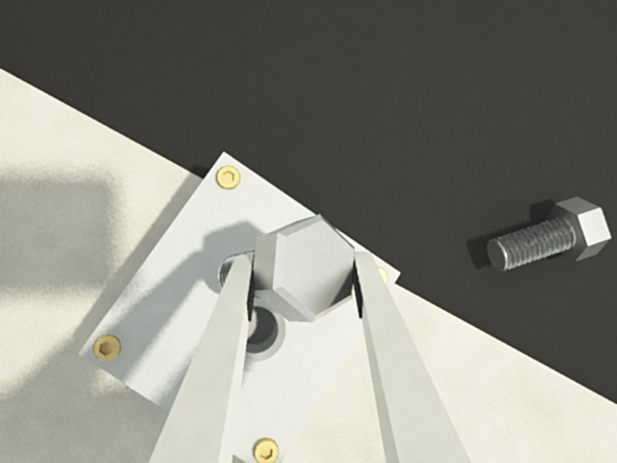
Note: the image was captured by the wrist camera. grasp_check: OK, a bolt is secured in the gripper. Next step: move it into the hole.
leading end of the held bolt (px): [237, 276]
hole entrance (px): [255, 330]
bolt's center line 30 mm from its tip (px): [298, 269]
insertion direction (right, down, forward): [-0.13, 0.09, 0.99]
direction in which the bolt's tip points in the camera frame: [-0.54, 0.14, 0.83]
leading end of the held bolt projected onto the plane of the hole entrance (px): [238, 276]
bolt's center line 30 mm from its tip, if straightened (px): [235, 278]
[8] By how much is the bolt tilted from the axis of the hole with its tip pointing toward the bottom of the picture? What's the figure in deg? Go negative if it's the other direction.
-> +3
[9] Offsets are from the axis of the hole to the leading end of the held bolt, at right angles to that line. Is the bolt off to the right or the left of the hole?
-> It's off to the left.
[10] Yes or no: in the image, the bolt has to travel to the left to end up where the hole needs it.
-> No
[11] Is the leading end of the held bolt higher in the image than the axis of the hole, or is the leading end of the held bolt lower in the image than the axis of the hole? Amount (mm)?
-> higher, 15.0 mm
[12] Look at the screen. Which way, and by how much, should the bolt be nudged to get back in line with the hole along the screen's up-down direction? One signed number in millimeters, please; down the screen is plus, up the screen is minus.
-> +15.0 mm
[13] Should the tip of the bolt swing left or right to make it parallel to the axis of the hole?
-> right
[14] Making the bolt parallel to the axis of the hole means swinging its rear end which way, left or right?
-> left
